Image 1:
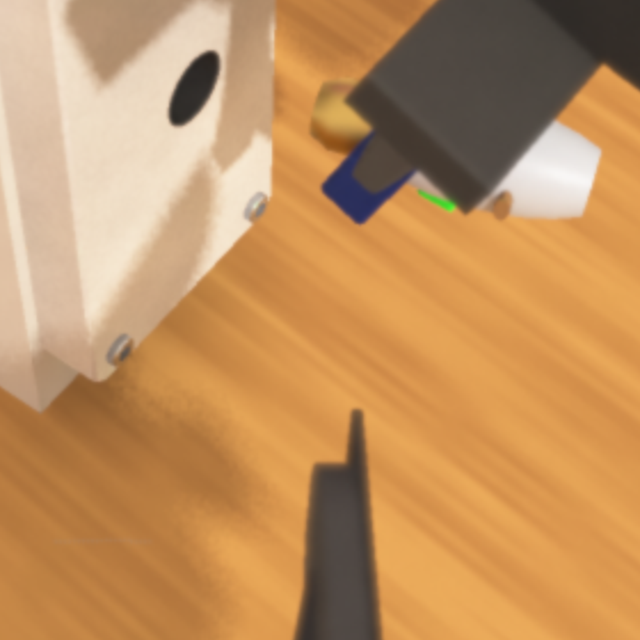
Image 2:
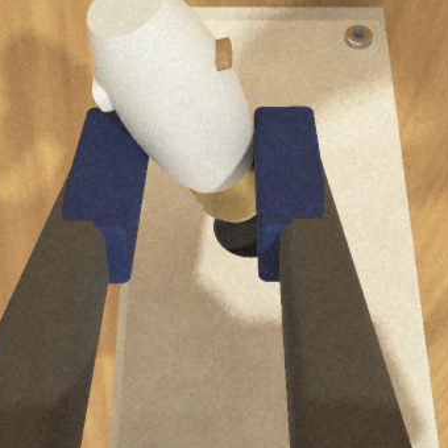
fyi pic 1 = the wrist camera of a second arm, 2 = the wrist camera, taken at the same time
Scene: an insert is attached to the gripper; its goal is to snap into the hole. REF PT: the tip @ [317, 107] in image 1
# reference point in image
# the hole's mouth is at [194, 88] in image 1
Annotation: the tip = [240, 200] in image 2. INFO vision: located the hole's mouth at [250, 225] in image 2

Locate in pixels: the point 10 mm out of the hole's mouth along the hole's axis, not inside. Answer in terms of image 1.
[251, 121]
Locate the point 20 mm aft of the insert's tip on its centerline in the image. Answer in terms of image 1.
[462, 147]
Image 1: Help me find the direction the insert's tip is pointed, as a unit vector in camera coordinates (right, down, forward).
[-0.95, -0.28, 0.14]
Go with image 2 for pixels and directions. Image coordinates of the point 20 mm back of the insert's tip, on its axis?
[186, 109]
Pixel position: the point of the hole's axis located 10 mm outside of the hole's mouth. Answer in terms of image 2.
[250, 191]
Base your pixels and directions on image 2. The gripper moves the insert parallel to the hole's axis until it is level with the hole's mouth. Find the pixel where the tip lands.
[241, 269]
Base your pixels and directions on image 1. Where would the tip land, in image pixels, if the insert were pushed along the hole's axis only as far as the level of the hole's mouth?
[200, 42]
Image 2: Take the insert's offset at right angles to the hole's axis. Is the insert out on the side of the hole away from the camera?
No
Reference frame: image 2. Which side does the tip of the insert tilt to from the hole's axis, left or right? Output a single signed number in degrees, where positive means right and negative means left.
19
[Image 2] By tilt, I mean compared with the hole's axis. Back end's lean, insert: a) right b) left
b
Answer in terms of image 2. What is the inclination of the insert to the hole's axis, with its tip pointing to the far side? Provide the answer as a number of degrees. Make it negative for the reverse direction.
-2
